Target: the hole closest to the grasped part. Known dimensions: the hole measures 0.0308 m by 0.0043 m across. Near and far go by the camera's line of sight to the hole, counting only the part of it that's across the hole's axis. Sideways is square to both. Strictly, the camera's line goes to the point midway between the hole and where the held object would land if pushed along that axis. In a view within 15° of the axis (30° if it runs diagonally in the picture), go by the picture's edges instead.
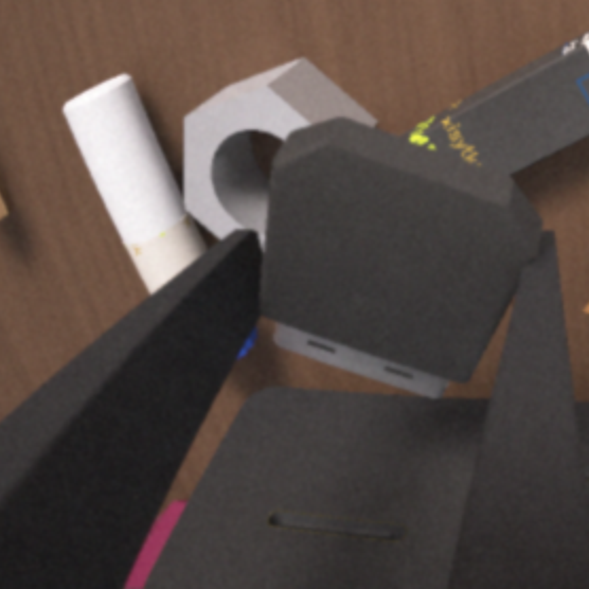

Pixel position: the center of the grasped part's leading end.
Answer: (359, 364)

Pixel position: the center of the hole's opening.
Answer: (334, 526)

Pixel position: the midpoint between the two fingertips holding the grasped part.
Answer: (393, 262)

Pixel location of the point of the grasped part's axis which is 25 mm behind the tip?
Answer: (383, 280)

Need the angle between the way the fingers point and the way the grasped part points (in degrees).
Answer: 72.7

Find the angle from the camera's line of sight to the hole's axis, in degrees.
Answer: 43.0

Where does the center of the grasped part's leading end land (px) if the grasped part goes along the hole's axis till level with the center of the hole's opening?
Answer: (402, 527)

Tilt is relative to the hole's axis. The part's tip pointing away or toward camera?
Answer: away

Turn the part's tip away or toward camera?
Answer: toward

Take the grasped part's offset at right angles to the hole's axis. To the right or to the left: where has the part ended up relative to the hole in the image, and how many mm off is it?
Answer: To the right, 13.4 mm

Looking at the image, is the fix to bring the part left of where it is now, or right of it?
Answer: The fix is to bring it left.
